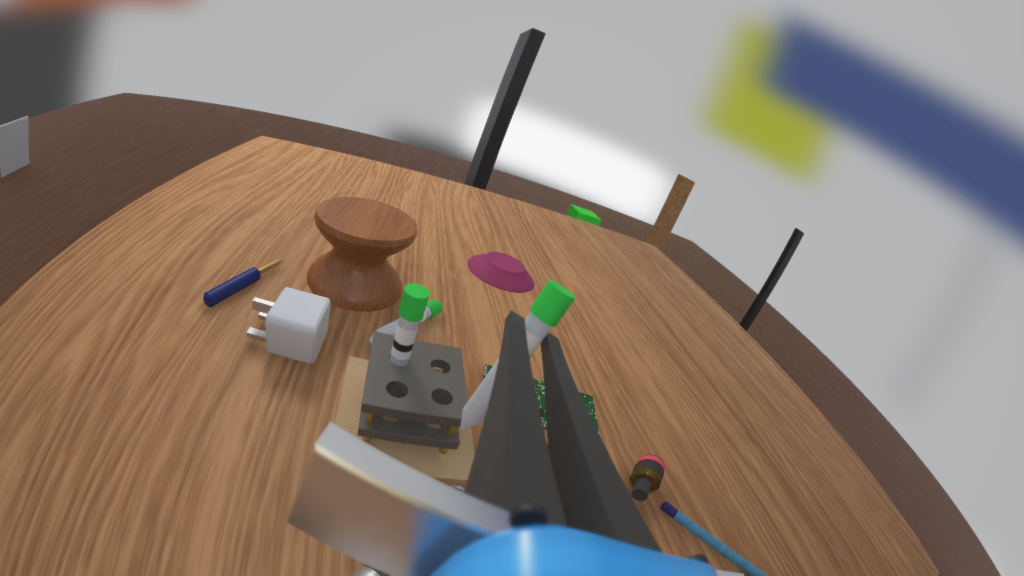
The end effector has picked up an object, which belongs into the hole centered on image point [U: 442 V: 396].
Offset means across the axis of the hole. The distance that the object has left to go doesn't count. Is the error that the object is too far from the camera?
No
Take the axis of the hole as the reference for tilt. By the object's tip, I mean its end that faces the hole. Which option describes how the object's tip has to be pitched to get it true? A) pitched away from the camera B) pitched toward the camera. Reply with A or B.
A
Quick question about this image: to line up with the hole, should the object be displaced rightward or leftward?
It should be displaced leftward.
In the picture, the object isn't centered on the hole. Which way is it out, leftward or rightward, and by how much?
Rightward, 15.9 mm
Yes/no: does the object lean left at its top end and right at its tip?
no
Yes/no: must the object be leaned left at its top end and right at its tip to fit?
yes
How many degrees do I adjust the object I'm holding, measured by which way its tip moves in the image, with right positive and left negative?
11°
